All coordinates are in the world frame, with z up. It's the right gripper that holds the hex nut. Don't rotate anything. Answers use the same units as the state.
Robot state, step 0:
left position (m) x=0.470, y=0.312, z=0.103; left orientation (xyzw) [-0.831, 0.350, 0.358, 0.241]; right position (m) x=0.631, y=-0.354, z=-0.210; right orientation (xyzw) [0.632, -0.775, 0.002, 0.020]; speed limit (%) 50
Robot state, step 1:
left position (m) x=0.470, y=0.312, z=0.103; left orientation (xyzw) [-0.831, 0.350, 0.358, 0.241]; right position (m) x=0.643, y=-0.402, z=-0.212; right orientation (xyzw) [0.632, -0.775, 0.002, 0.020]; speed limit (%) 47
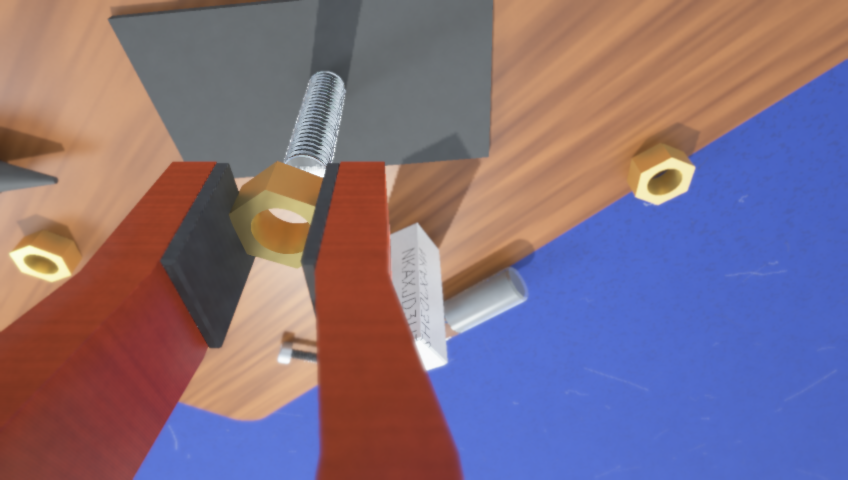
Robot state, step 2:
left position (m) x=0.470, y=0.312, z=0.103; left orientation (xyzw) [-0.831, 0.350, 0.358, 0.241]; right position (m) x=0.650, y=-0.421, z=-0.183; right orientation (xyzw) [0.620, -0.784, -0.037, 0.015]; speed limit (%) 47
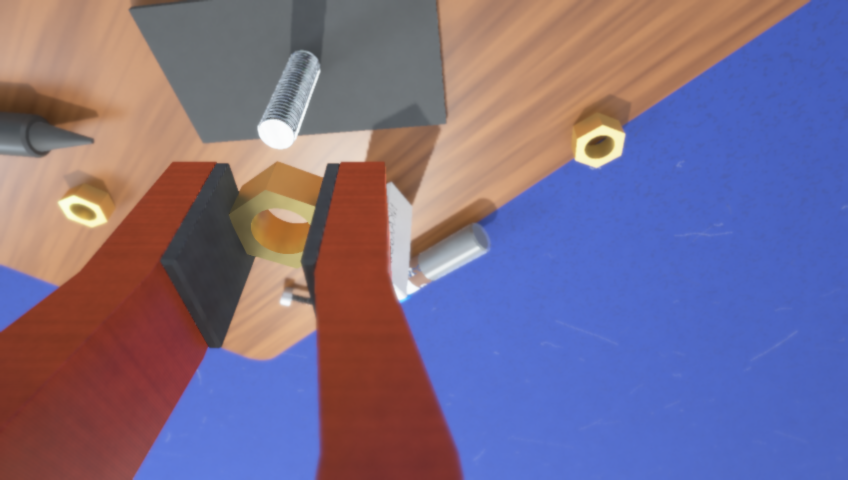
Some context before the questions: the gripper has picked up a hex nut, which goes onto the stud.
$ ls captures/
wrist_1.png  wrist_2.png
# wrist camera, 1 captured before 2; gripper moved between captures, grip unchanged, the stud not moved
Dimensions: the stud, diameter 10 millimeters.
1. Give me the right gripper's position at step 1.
x=0.643, y=-0.402, z=-0.212

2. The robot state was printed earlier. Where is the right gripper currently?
x=0.650, y=-0.421, z=-0.183

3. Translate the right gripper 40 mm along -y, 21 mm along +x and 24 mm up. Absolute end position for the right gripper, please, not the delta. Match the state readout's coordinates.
x=0.671, y=-0.461, z=-0.159

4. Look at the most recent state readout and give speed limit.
47%
